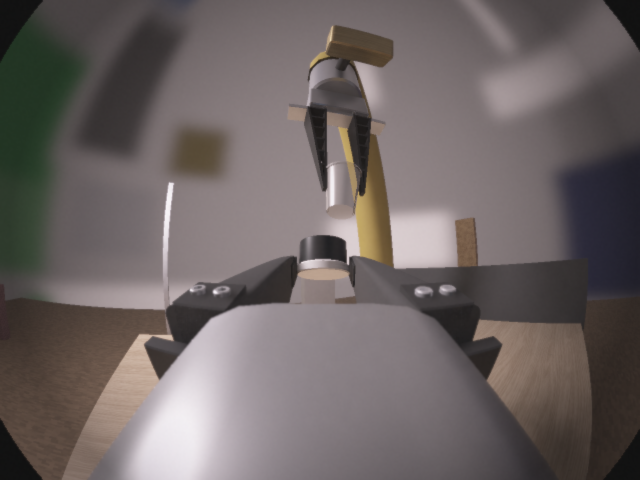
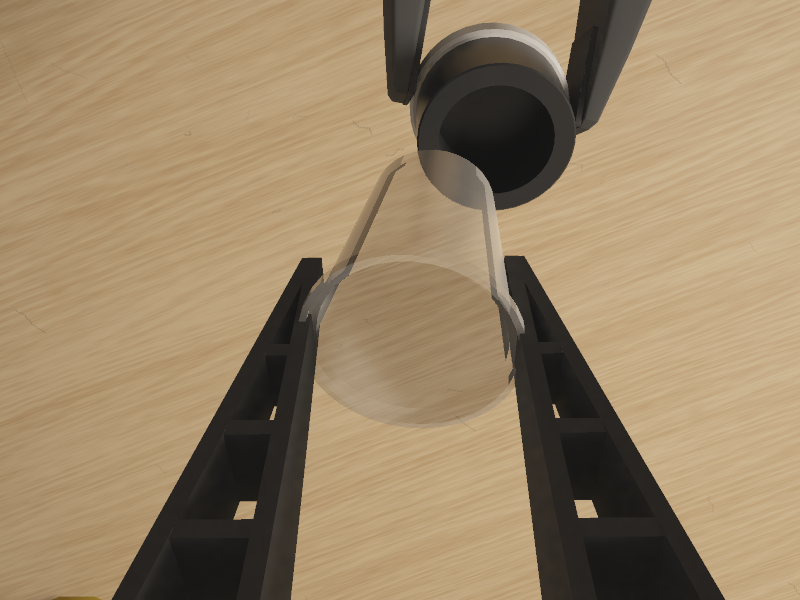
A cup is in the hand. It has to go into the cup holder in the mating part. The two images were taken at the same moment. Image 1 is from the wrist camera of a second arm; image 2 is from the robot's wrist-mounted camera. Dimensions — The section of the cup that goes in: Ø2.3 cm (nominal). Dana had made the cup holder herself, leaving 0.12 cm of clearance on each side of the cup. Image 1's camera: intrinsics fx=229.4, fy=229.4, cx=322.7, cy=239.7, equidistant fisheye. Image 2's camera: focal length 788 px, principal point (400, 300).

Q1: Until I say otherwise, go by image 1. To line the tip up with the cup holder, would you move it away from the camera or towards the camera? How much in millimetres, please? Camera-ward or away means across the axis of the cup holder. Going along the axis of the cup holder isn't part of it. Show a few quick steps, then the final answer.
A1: Image 1: tip at (340, 212), cup holder at (323, 243)
Image 2: tip at (433, 204), cup holder at (496, 141)
Let g be the gap along the axis, d the offset away from image 1's camera, and s the offset to the right in image 1
s ≈ 14.0 mm
In image 1 it looks 25.1 mm out along the axis: 0.94 g - 0.35 d + 0.02 s = 25.1
In image 2 it looks 8.6 mm out along the axis: 0.42 g + 0.79 d - 0.44 s = 8.6
Solving: g = 27.8 mm, d = 3.9 mm
Answer: 3.9 mm towards

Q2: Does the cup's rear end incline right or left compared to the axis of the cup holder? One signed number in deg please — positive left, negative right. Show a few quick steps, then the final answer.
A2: Tip at (340, 212)
30 mm back along its center line: (342, 183)
If it were straight, that would be at (339, 182)
The difference has a component of 3.2 px right
At about 1.15 px/mm, that's 3.2 / 1.15 = 2.8 mm
Its rear end leans asin(2.8 / 30) = 5° that way, so its tip points left
Answer: -5

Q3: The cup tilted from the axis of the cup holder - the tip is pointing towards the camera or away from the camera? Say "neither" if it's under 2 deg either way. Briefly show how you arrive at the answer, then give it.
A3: Tip at (340, 212)
30 mm back along its center line: (342, 183)
If it were straight, that would be at (339, 182)
The difference has a component of 1.4 px away from the camera
At about 0.66 px/mm, that's 1.4 / 0.66 = 2.1 mm
Its rear end leans asin(2.1 / 30) = 4° that way, so its tip points towards the camera
Answer: Towards

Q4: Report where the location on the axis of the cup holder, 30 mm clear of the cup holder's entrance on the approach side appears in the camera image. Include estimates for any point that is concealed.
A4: (323, 208)

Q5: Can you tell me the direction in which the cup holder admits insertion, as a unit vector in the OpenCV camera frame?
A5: [0.00, 0.93, -0.36]

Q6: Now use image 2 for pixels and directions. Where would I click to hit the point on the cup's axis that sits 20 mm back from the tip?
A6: (423, 265)

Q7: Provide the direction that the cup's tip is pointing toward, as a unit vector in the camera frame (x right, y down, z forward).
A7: [0.12, -0.62, 0.78]

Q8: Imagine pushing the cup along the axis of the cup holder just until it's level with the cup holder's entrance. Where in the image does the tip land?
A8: (429, 142)

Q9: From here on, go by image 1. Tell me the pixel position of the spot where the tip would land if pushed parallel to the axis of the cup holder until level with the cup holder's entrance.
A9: (341, 244)
